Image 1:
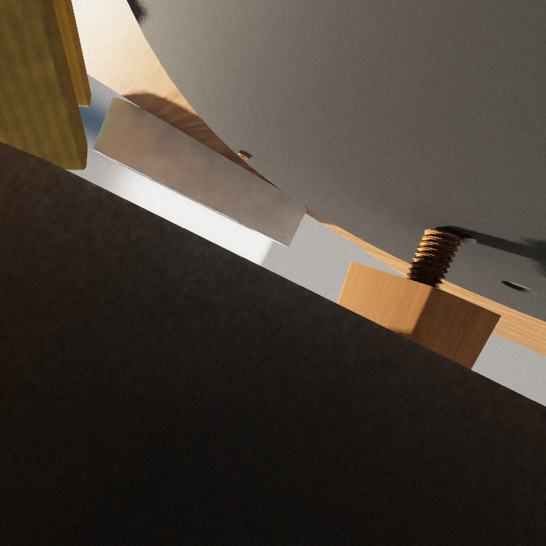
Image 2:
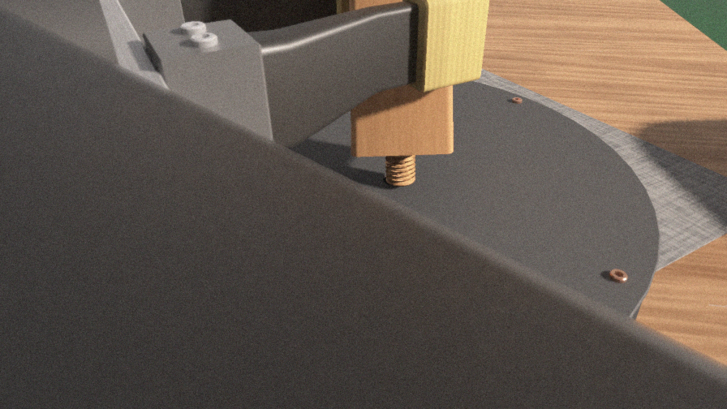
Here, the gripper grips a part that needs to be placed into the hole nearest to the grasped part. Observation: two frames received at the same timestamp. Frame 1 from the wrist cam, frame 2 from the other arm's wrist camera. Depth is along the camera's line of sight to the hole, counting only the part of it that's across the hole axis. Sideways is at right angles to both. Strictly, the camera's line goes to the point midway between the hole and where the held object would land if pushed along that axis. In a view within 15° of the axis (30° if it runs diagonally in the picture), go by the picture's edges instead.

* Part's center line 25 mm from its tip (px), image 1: [407, 317]
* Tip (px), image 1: [443, 234]
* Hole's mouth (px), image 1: [455, 235]
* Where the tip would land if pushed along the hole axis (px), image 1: [446, 229]
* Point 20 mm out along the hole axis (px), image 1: [419, 297]
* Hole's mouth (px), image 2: [398, 178]
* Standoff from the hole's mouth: 1.7 mm

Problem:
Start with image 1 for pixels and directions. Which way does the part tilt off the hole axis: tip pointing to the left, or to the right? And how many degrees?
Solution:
Left, 5 deg

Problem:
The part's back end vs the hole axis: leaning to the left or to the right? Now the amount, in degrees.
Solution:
Right, 5 deg

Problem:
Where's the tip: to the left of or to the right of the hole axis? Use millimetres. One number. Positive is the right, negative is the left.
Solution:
-2.7

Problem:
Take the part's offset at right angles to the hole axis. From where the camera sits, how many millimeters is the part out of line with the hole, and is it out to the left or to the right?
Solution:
2.7 mm, to the left
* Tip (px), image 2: [400, 180]

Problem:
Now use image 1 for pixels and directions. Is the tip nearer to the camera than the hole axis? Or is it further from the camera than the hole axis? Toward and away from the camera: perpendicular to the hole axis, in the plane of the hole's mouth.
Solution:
Nearer

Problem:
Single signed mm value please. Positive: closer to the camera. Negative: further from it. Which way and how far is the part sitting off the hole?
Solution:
2.8
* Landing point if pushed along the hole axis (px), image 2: [400, 184]

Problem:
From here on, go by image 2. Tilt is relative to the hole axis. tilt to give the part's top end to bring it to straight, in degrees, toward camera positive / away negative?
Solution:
+5°

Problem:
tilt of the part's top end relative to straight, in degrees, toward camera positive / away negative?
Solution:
-5°
